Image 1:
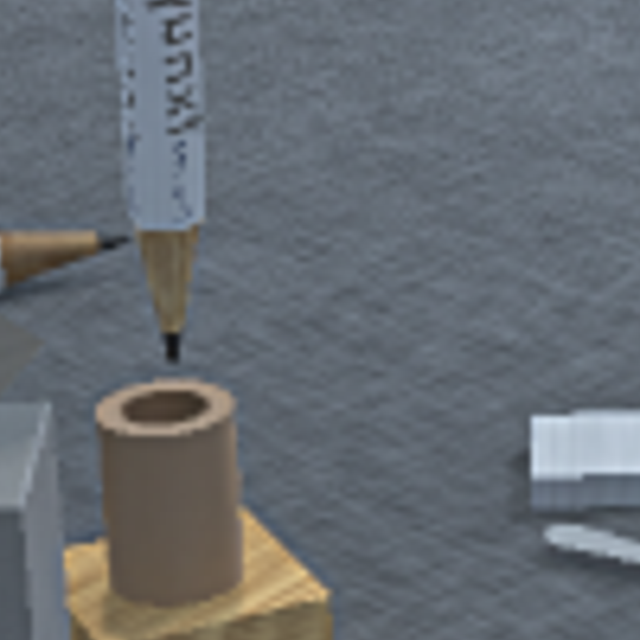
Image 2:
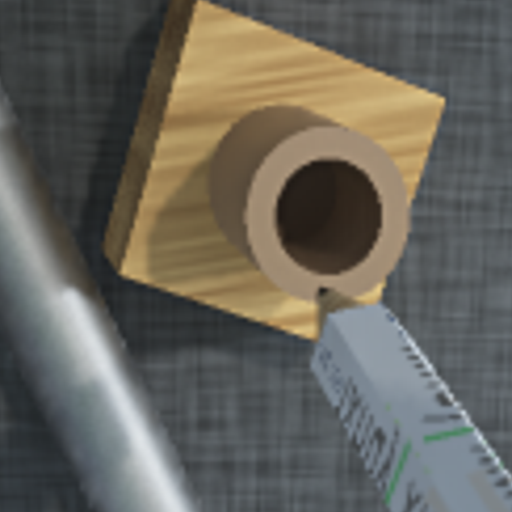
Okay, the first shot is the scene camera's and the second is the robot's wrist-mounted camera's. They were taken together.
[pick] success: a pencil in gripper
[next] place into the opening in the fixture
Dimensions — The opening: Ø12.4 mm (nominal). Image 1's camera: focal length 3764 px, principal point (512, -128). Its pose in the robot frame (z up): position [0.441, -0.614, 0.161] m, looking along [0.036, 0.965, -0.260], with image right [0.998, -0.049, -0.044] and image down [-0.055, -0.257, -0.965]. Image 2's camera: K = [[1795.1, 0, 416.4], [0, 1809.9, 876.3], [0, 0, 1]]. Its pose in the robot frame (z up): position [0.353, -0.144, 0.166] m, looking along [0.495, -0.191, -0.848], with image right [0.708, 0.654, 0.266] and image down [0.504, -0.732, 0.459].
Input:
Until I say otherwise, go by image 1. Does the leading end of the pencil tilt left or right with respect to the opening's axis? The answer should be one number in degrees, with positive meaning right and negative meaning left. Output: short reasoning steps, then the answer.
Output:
Leading end at (173, 363)
50 mm back along its center line: (157, 18)
If it were straight, that would be at (147, 6)
The difference has a component of 9.2 px right
At about 7.74 px/mm, that's 9.2 / 7.74 = 1.2 mm
Its back end leans asin(1.2 / 50) = 1° that way, so its leading end points left
Answer: -1
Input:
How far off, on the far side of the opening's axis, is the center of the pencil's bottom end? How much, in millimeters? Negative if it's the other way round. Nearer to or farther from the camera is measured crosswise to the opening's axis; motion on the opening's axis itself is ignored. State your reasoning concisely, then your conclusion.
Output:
Image 1: leading end at (173, 363), opening at (164, 407)
Image 2: leading end at (322, 291), opening at (328, 217)
Let g be the gap along the axis, d the offset away from image 1's camera, and s the offset to the right in image 1
s ≈ 1.6 mm
In image 1 it looks 5.8 mm out along the axis: 0.92 g + 0.39 d = 5.8
In image 2 it looks 6.8 mm across the axis (down is positive): -1.0 d + 0.09 s = 6.8
Solving: g = 9.1 mm, d = -6.7 mm
Answer: -6.7
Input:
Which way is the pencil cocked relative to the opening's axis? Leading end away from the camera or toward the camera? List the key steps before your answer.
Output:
If it were straight, the pencil would be seen about 68° from end-on
It's seen about 62° from end-on
Its back end leans 68 - 62 = 6° toward the camera, so its leading end points away from the camera
Answer: away
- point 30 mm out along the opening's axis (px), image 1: (149, 200)
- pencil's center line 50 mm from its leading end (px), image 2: (426, 455)
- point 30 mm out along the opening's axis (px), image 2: (397, 263)
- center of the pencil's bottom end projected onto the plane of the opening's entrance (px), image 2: (304, 276)
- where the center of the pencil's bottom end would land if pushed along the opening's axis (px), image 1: (177, 425)
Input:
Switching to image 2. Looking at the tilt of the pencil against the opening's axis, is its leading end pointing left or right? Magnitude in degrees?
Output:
right, 2 degrees
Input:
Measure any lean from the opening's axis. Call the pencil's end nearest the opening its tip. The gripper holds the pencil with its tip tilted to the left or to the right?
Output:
The tip is tilted to the right.
